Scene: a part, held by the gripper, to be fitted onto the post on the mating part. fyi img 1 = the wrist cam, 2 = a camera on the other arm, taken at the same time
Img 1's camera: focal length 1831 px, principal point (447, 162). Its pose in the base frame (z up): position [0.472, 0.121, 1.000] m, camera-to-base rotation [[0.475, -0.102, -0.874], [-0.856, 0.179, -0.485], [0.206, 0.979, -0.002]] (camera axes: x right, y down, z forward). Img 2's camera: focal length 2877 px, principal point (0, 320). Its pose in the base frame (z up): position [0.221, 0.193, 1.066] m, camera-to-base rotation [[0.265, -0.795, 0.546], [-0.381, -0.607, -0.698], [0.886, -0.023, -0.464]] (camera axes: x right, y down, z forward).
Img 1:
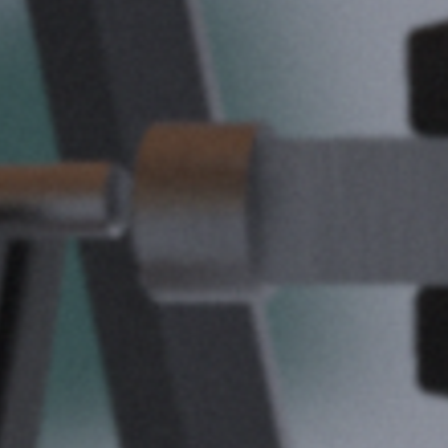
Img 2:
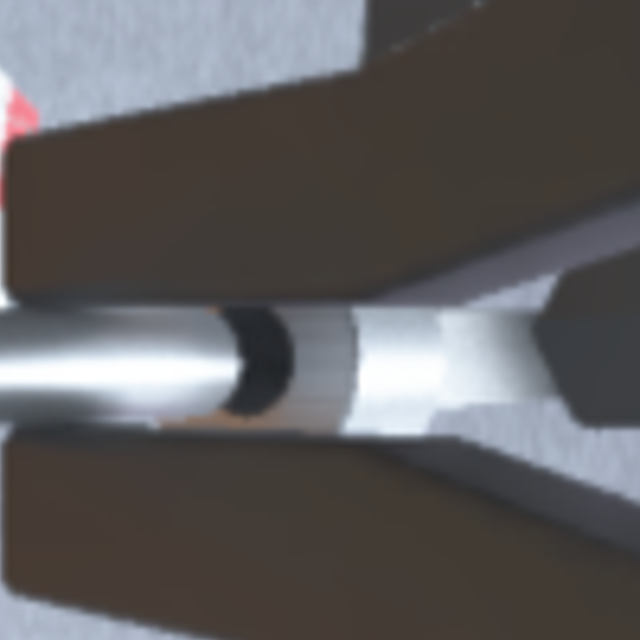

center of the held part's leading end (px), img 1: (157, 211)
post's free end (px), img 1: (126, 198)
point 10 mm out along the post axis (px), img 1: (235, 195)
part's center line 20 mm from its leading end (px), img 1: (379, 209)
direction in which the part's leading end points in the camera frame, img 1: [-0.99, 0.01, 0.14]
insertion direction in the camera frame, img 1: [-0.99, 0.03, 0.14]
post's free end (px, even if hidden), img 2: (201, 361)
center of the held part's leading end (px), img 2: (245, 359)
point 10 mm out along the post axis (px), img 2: (290, 359)
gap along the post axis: 2.8 mm
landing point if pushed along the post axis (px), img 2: (219, 359)
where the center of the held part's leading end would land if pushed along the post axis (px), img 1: (126, 212)

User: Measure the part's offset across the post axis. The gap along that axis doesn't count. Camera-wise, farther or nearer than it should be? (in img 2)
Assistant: Nearer

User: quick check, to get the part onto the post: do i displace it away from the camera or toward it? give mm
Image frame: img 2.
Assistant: away from the camera, 1.3 mm

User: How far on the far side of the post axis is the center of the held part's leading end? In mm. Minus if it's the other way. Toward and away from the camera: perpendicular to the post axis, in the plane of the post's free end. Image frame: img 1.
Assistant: -0.1

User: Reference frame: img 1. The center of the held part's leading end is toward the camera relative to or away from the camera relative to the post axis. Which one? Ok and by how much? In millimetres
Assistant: toward, 0.1 mm
